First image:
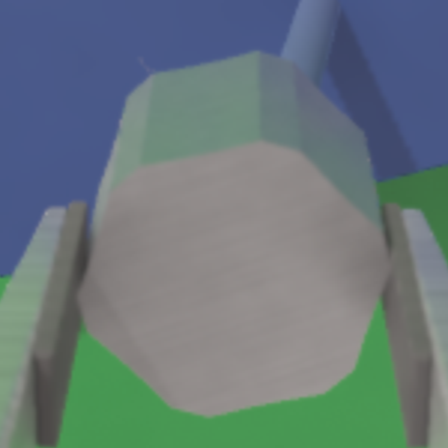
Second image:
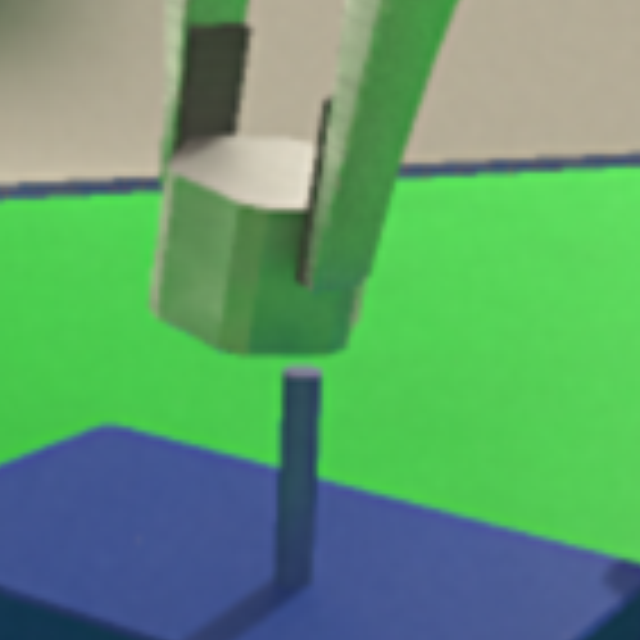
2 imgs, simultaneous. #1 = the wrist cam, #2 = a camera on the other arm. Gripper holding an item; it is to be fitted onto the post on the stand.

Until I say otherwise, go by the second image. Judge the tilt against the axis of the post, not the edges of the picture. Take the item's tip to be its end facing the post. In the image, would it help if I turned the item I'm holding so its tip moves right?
Yes
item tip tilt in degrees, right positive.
-6
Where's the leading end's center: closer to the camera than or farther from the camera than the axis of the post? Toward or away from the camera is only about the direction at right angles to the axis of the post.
farther
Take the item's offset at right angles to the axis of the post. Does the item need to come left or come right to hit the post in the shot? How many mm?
Right, 7.2 mm
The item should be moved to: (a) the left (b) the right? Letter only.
b
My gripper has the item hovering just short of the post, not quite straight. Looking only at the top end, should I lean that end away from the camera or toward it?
Away from the camera.
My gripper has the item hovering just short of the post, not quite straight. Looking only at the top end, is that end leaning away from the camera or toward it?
Toward the camera.
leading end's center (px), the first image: (234, 174)
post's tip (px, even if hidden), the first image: (289, 107)
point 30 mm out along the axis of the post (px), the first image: (248, 241)
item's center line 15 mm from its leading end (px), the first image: (234, 245)
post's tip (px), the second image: (302, 371)
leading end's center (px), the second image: (255, 314)
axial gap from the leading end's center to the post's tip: 8.0 mm
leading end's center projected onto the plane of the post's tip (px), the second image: (253, 367)
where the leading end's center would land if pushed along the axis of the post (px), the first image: (246, 142)
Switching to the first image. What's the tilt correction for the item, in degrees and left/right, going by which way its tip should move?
9° right
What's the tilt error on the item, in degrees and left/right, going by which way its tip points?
9° left
